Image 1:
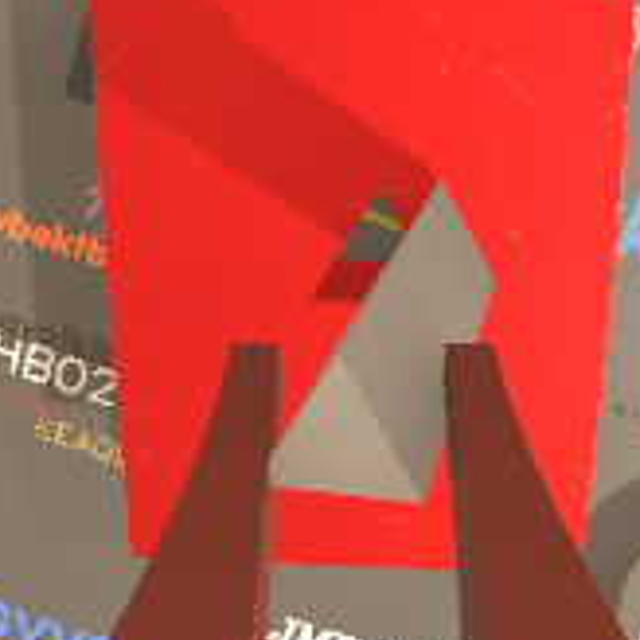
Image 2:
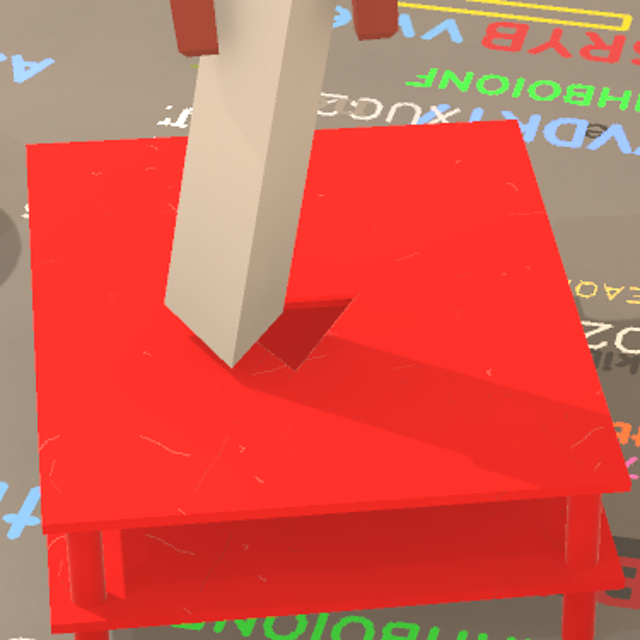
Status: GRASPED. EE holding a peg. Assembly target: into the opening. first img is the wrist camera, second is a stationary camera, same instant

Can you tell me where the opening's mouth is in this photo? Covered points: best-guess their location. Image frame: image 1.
x=377, y=265
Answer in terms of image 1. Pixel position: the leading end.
x=438, y=244
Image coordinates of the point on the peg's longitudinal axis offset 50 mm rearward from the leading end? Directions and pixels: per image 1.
x=378, y=365
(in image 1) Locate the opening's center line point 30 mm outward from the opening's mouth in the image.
x=371, y=339
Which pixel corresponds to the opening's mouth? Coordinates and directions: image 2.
x=287, y=322
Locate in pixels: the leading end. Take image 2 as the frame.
x=226, y=327
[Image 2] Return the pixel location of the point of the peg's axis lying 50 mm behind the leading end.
x=273, y=36
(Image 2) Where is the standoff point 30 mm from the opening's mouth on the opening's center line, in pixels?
x=283, y=150
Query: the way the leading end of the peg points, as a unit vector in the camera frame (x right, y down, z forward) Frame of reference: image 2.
[-0.21, 0.79, 0.58]
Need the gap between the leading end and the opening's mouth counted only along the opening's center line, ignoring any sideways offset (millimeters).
2.9 mm
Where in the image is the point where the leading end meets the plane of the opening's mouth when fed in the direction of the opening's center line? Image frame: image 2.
x=226, y=343
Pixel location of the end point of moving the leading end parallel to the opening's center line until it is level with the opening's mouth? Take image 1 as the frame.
x=438, y=238
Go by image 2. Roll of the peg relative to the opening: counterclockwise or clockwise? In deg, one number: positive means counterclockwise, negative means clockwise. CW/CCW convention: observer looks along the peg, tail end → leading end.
0
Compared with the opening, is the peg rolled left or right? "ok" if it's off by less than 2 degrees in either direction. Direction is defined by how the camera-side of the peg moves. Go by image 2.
ok
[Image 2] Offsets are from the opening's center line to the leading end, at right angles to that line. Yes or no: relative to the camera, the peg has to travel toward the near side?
No
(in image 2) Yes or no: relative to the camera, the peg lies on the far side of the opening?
No
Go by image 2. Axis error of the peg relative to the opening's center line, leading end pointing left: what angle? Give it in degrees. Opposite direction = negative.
9
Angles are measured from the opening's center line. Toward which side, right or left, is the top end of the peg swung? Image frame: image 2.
right
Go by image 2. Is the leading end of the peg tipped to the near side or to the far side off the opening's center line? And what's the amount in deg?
far side, 1 degree
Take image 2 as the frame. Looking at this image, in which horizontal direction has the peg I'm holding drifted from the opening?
To the left.
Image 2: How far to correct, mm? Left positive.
-9.2 mm
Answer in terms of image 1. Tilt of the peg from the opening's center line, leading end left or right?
right
